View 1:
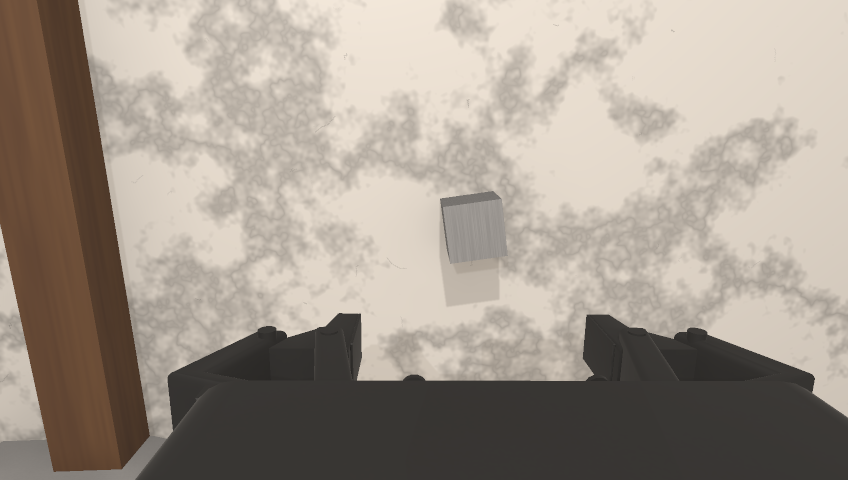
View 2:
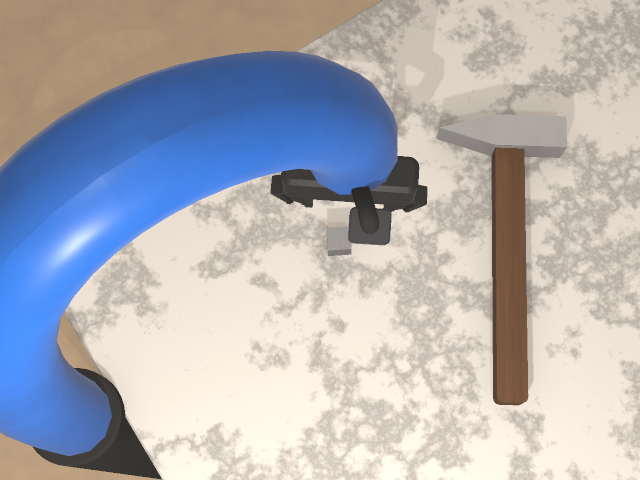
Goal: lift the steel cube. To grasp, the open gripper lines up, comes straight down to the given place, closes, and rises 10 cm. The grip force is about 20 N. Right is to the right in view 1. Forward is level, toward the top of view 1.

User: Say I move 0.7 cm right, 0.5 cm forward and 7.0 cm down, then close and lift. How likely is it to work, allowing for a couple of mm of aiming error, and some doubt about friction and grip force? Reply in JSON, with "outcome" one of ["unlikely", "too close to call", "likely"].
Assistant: {"outcome": "too close to call"}

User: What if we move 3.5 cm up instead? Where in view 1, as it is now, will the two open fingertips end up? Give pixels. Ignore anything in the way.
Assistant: (345, 399) and (634, 399)

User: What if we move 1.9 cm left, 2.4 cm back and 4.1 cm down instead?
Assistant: (323, 352) and (495, 353)

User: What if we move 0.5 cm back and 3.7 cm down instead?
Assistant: (372, 307) and (550, 308)

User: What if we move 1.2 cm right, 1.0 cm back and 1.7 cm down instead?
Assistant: (404, 342) and (601, 343)

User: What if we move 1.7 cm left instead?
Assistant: (301, 336) and (525, 337)

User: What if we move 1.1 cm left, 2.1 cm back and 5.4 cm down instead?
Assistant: (349, 330) and (511, 330)

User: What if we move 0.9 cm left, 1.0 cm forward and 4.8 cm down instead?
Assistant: (348, 258) and (520, 259)
